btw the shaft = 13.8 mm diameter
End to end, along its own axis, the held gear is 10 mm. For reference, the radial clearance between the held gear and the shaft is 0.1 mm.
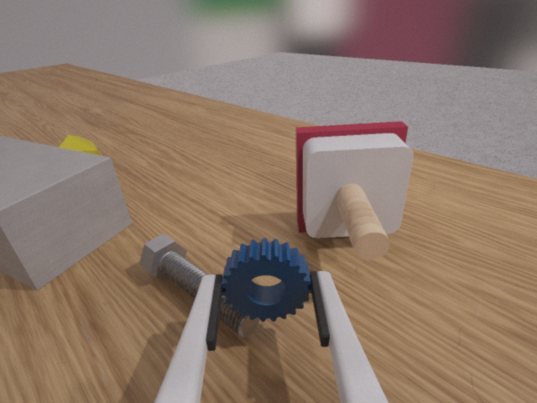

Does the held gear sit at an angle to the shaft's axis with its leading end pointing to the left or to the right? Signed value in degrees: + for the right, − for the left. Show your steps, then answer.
Leading end at x=266, y=272
10 mm back along its center line: x=266, y=291
If it were straight, that would be at x=266, y=292
The difference has a component of 0.6 px to the left
At about 2.84 px/mm, that's 0.6 / 2.84 = 0.2 mm
Its back end leans asin(0.2 / 10) = 1° that way, so its leading end points to the right
Answer: +1
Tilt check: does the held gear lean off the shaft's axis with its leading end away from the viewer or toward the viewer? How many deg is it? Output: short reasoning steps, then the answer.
If it were straight, the held gear would be seen about 43° from end-on
It's seen about 42° from end-on
Its back end leans 43 - 42 = 1° toward the viewer, so its leading end points away from the viewer
Answer: Away, 1°
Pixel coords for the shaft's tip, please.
x=372, y=246
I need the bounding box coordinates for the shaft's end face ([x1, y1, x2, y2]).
[354, 232, 389, 260]
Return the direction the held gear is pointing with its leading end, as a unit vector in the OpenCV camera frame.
[0.01, -0.50, 0.87]
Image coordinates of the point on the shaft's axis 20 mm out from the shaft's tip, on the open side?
x=388, y=284
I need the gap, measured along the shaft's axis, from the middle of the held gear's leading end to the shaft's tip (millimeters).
8.2 mm
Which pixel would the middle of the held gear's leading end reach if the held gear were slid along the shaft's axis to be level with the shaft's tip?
x=266, y=257
